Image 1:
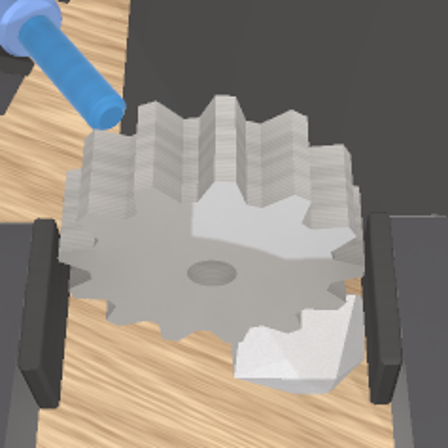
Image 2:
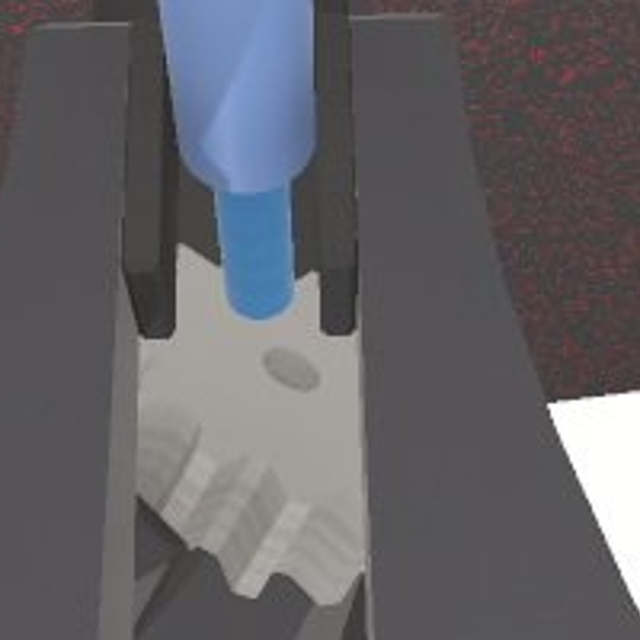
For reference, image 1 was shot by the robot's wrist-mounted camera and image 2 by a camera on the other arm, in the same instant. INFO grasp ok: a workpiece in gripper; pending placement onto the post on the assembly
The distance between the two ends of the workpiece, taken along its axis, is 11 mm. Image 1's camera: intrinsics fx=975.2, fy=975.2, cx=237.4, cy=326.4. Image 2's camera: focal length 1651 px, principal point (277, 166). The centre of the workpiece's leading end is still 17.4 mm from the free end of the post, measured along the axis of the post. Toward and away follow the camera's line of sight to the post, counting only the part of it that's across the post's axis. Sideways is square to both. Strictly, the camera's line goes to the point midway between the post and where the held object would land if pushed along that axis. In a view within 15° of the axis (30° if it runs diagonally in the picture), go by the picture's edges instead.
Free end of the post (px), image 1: (111, 118)
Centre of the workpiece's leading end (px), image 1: (212, 194)
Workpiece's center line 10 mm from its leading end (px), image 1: (212, 265)
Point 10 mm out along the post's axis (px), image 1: (153, 166)
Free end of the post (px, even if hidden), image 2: (260, 297)
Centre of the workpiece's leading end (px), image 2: (291, 369)
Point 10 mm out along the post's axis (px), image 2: (265, 358)
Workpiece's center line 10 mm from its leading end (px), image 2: (246, 448)
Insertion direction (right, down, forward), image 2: [-0.03, -0.58, -0.81]
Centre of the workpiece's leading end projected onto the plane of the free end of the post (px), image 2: (285, 264)
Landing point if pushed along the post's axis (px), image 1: (136, 109)
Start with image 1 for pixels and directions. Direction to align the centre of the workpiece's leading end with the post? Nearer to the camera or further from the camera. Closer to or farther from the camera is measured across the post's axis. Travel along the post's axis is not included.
Nearer
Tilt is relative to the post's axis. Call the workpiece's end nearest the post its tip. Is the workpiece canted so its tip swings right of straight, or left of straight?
Right
